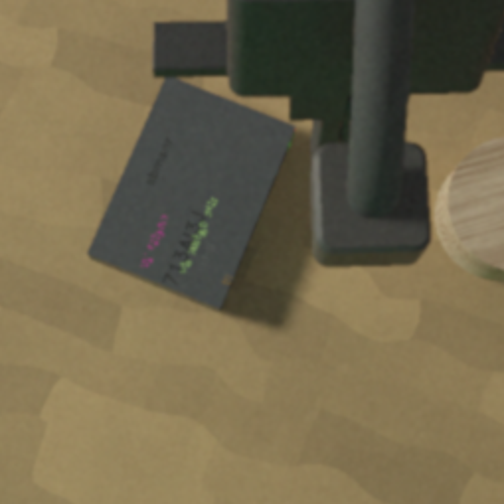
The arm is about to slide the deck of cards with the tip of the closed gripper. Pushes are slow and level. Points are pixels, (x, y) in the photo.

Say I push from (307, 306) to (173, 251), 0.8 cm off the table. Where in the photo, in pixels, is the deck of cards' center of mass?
(193, 193)

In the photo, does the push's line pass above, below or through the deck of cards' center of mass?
Below it

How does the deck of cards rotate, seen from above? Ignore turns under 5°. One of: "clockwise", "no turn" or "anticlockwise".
clockwise
